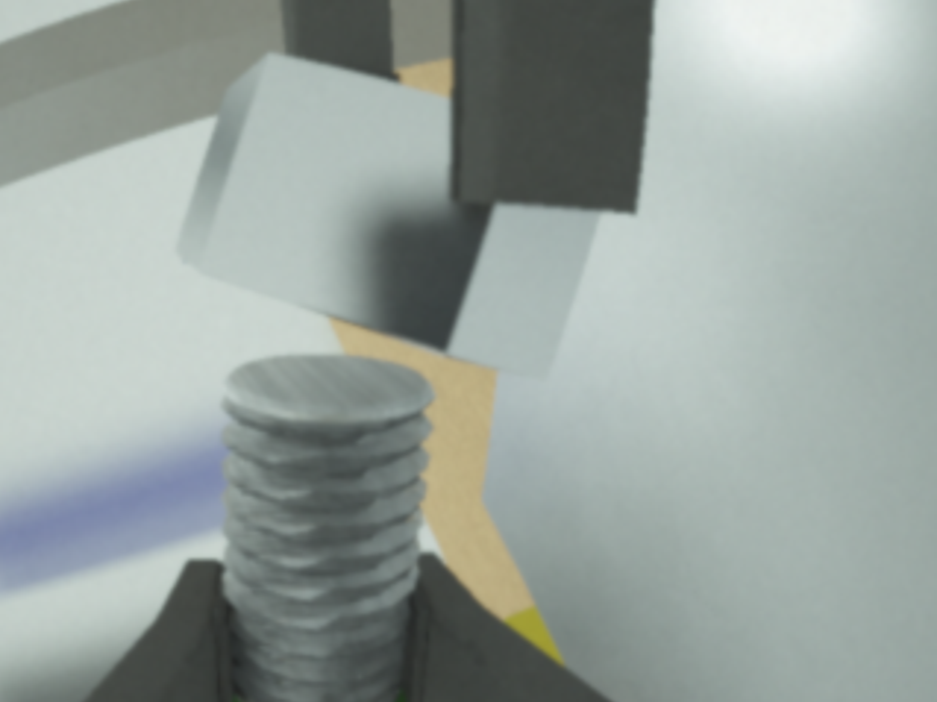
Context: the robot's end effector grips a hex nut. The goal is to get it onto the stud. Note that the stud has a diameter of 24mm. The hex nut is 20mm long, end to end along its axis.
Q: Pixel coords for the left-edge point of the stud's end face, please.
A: (230, 372)
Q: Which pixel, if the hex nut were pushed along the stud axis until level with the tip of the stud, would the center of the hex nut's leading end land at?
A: (350, 374)
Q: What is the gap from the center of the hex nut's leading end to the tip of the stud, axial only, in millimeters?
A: 6.9 mm
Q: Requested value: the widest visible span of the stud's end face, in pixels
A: 198 px
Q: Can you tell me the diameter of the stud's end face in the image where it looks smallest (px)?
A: 52 px
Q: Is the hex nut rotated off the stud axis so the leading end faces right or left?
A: Left
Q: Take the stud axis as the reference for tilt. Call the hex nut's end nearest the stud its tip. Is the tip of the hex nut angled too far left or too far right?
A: Too far left
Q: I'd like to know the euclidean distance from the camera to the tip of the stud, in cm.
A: 7.8 cm
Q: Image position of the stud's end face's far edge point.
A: (330, 353)
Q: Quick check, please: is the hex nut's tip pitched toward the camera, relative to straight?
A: Yes
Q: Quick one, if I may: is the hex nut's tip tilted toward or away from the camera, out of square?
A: Toward
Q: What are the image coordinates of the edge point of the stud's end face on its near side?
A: (325, 406)
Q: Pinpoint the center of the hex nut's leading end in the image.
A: (353, 313)
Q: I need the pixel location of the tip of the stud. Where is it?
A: (328, 376)
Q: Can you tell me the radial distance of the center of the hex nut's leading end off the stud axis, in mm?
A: 2.7 mm
